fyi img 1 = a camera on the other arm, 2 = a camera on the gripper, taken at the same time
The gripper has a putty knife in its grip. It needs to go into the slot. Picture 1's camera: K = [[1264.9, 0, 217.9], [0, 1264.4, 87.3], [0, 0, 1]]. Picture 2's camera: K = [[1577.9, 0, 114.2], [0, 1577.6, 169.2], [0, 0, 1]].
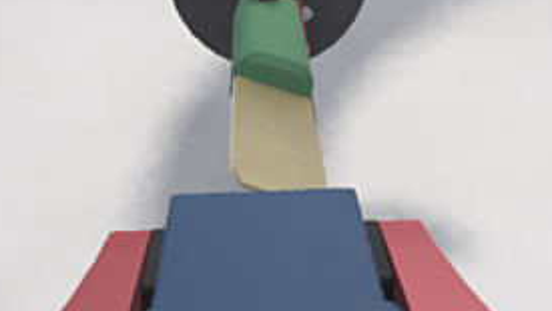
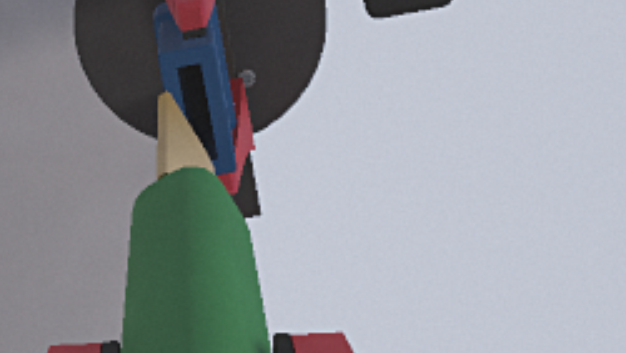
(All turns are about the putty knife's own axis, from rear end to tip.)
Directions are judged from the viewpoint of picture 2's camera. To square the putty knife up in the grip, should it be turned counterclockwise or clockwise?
Clockwise
